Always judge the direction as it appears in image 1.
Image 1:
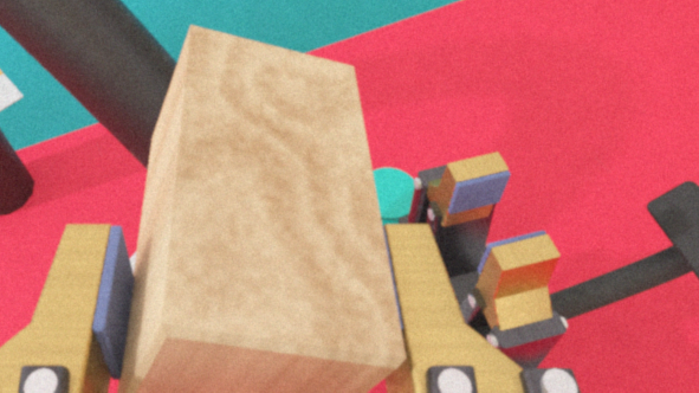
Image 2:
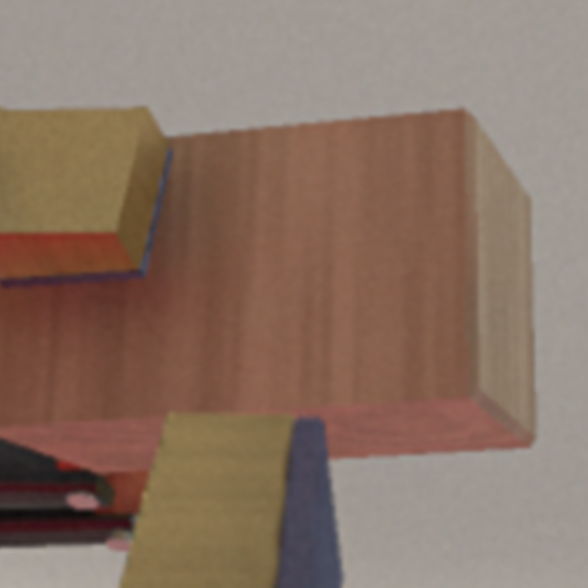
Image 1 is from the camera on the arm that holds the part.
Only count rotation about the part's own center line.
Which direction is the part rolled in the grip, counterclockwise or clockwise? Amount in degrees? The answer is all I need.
18.4 degrees clockwise
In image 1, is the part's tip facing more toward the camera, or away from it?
away
